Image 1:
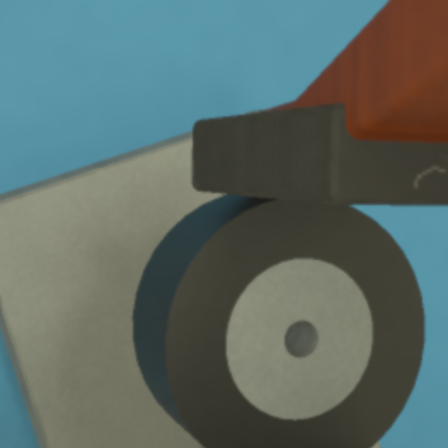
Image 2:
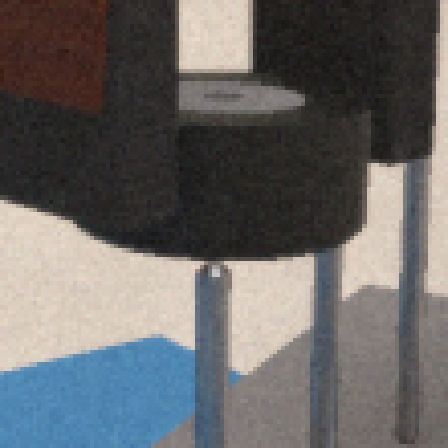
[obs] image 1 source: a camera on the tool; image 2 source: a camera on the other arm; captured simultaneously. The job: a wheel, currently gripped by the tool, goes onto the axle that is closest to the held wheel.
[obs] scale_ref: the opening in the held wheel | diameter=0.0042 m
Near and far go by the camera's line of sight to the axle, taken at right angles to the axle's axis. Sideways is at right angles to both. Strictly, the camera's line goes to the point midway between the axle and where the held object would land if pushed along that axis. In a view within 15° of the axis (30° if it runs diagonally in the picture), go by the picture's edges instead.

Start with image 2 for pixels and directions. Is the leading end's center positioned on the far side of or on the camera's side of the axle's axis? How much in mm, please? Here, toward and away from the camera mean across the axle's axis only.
camera's side, 3.1 mm
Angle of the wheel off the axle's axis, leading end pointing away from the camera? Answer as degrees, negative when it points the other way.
-1
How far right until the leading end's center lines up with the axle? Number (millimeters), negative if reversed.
-0.4
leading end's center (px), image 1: (252, 316)
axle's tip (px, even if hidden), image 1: (253, 324)
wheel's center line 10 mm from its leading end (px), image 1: (286, 332)
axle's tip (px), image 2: (214, 263)
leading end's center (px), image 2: (217, 222)
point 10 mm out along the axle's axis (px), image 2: (215, 176)
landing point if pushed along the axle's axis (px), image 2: (217, 272)
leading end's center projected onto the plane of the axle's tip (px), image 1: (236, 310)
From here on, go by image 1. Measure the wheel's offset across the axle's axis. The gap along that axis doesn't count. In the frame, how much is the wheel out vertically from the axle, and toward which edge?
0.9 mm, toward the top edge
